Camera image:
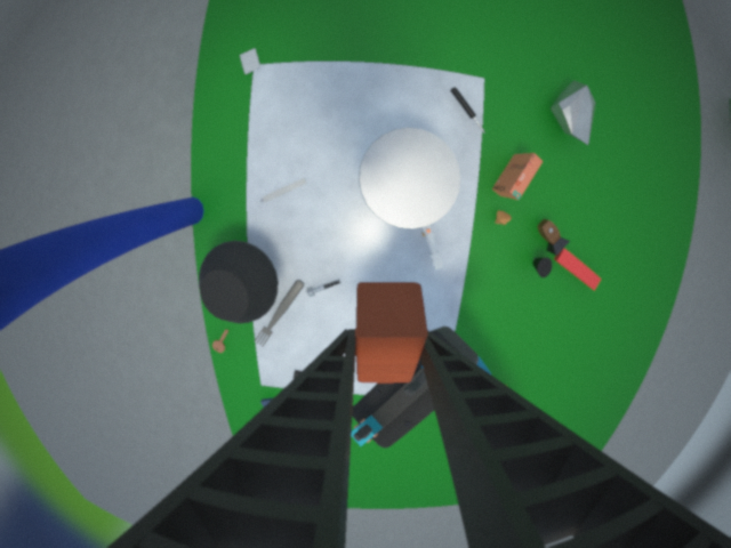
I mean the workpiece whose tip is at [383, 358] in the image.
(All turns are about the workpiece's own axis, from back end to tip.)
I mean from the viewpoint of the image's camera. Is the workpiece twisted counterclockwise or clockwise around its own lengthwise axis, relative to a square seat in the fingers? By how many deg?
0 degrees
